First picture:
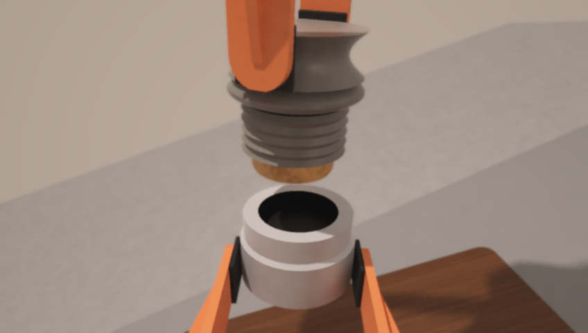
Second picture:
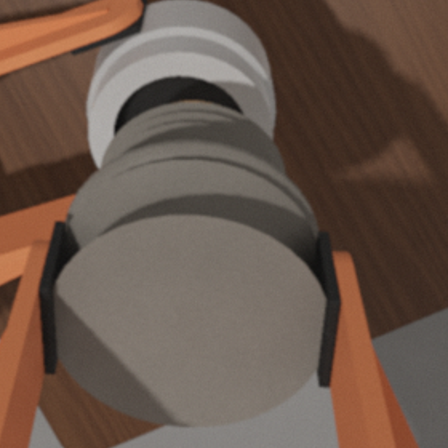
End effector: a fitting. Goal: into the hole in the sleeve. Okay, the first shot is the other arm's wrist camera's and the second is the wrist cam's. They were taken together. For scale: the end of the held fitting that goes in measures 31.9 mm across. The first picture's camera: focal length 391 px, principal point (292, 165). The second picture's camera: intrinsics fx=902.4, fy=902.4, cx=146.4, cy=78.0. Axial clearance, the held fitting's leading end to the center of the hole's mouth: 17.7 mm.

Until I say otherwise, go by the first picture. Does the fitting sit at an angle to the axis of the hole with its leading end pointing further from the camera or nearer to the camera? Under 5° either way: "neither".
neither

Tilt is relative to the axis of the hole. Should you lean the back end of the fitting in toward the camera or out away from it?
away

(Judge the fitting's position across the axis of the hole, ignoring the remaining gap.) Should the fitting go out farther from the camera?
No

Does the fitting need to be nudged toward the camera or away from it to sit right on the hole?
Toward it

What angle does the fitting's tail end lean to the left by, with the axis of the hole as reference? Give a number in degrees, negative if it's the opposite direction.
-1

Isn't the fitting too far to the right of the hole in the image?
No
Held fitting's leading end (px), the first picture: (292, 165)
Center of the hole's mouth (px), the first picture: (298, 209)
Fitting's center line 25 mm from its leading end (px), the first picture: (295, 103)
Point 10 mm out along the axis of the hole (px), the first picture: (298, 187)
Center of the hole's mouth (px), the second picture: (180, 136)
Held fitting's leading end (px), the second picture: (192, 160)
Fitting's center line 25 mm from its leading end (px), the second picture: (190, 230)
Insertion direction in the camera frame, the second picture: [0.05, -0.44, 0.90]
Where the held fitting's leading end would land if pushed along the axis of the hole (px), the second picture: (192, 121)
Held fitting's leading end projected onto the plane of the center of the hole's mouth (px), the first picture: (292, 204)
